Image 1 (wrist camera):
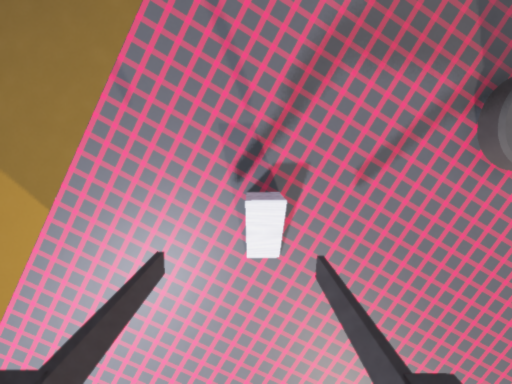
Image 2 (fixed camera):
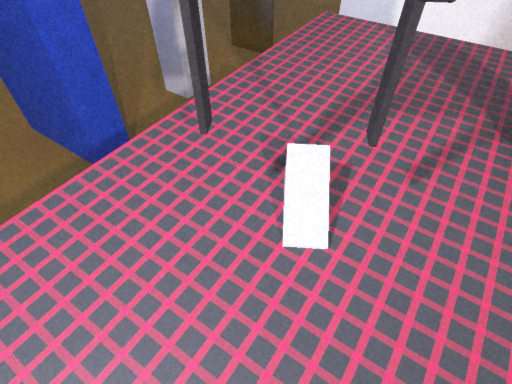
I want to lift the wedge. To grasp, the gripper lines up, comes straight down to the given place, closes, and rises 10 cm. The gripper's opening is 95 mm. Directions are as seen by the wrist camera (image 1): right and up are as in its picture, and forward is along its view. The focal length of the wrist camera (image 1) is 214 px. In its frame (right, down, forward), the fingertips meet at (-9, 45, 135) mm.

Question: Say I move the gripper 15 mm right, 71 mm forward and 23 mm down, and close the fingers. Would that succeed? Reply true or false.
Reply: false

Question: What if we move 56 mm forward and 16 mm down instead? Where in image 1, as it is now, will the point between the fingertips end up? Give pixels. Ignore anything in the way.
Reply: (245, 261)

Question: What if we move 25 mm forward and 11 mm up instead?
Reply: (243, 238)
